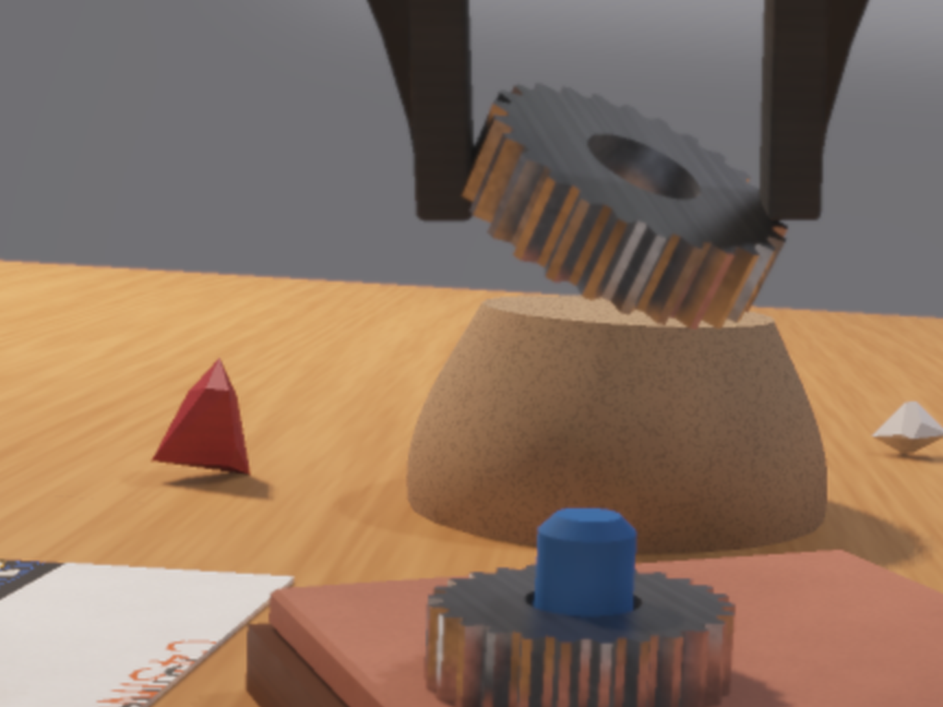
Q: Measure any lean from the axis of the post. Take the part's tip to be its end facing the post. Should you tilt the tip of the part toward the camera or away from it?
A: toward

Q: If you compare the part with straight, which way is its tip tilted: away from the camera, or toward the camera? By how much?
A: Away from the camera, 21 degrees

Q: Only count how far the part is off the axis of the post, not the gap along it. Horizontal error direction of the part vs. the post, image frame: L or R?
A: R

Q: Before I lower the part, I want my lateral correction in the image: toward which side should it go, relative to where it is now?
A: The left.

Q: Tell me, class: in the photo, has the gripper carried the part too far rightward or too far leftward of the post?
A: It has carried it too far rightward.

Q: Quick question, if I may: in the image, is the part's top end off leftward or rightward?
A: It is off 20° rightward.

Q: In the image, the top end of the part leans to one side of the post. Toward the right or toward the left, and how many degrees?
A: Toward the right, 20°

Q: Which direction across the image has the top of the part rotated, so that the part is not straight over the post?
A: Right
